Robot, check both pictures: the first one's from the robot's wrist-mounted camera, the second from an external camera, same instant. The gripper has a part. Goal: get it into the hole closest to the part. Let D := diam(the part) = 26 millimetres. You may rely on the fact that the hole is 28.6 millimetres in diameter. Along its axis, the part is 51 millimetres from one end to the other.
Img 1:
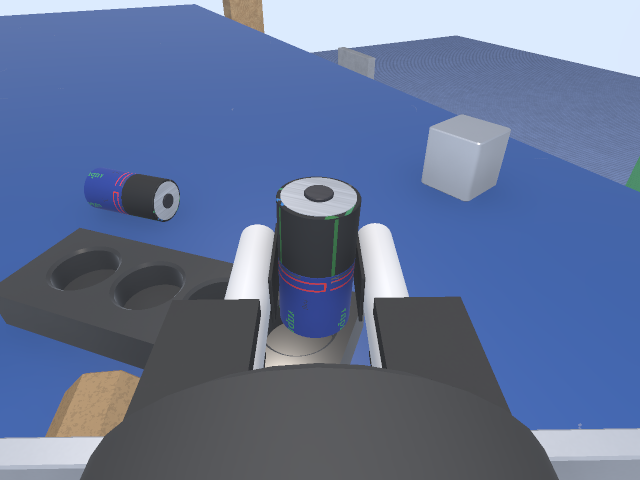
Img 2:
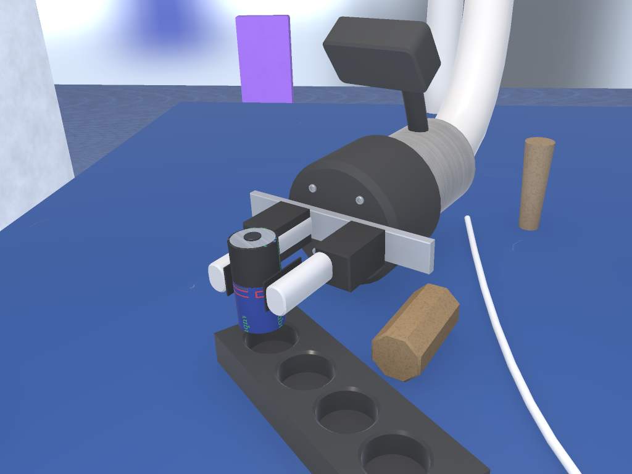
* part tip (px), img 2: [262, 320]
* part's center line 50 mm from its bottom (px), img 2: [252, 237]
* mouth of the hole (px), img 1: [298, 323]
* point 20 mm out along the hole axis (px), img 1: [296, 284]
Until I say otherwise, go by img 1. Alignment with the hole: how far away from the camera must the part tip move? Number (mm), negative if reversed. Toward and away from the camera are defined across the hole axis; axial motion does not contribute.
1
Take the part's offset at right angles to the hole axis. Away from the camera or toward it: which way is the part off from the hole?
toward
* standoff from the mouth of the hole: 7 mm
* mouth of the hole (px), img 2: [271, 335]
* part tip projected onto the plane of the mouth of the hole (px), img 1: [314, 324]
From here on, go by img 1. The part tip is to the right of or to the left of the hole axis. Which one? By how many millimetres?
right, 6 mm
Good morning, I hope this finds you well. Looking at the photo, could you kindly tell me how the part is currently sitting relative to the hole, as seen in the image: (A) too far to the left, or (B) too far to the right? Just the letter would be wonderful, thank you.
B
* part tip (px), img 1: [314, 311]
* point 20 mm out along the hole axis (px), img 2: [268, 304]
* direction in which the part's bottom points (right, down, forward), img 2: [0.06, 0.90, 0.43]
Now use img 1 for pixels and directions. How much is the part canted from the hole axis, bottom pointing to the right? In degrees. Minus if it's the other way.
-2
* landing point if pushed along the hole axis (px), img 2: [263, 331]
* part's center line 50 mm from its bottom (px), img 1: [318, 195]
